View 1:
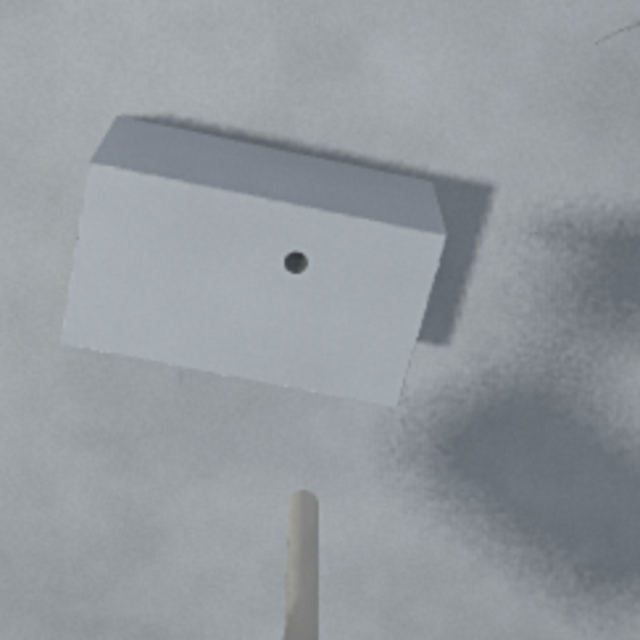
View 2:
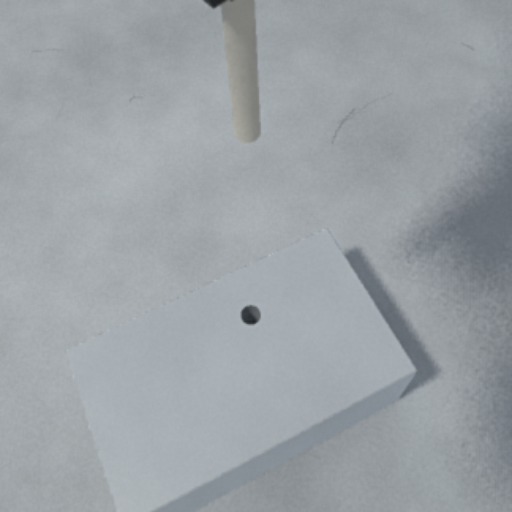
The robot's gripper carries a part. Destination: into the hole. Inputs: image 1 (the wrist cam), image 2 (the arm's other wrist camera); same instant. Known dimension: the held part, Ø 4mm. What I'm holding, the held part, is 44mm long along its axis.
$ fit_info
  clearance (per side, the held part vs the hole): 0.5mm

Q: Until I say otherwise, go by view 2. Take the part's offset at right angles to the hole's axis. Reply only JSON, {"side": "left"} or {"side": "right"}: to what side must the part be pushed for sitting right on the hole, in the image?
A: {"side": "left"}
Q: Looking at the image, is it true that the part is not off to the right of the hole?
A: No
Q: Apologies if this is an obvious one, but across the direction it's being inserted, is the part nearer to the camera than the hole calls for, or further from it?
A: further
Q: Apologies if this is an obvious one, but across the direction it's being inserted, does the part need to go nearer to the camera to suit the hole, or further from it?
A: nearer
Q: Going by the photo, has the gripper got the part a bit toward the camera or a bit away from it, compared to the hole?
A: A bit away from the camera, 1.3 mm.
